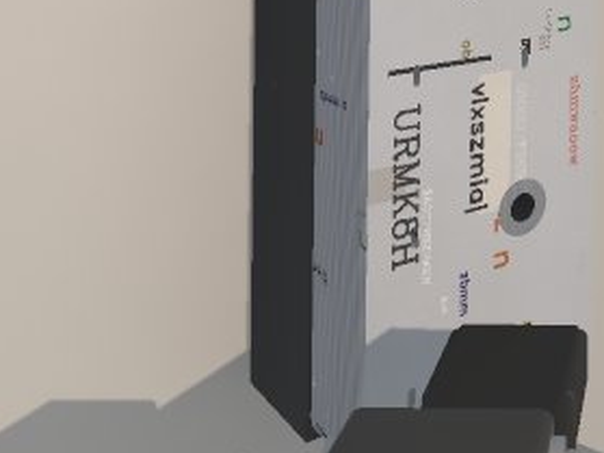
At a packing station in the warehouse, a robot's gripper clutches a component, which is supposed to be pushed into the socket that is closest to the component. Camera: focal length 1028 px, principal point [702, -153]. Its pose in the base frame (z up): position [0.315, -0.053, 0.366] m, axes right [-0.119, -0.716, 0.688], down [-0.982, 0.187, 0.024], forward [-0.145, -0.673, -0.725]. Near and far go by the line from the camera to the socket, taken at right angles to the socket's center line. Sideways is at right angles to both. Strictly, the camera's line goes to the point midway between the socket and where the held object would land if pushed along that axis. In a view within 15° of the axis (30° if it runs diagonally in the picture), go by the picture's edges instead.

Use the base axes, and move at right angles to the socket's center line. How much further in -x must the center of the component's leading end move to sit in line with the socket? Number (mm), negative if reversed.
+0.2
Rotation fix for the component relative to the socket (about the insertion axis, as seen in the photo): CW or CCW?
CCW
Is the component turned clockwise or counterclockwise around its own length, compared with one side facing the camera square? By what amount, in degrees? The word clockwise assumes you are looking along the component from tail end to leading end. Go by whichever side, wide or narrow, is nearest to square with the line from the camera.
Unclear from this view: probably between 6° clockwise and 29° counterclockwise. A closer look or another angle would help.
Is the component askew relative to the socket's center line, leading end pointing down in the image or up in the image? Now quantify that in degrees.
Can't tell exactly from this view: somewhere between 10° up and 33° down. A closer look or another angle would help.
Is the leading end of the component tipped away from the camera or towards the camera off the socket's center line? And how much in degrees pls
Can't tell exactly from this view: somewhere between 17° towards and 26° away. I'd look again from closer, or from another side.
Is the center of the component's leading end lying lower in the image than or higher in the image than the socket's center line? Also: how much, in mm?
0.7 mm lower
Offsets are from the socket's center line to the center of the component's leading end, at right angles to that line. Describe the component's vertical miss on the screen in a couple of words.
Too far down
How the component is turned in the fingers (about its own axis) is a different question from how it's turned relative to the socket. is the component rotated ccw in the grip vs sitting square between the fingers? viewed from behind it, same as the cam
no
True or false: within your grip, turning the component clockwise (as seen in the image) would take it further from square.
True
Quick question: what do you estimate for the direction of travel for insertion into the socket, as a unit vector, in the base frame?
[0.00, 0.00, -1.00]
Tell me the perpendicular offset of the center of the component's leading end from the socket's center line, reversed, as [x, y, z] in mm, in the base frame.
[-0.2, -1.0, 0.0]
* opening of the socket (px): [412, 398]
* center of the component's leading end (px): [417, 409]
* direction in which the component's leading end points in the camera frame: [-0.67, 0.19, 0.72]
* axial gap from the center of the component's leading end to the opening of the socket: 4.2 mm
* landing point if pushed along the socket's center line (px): [407, 400]
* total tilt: 12°
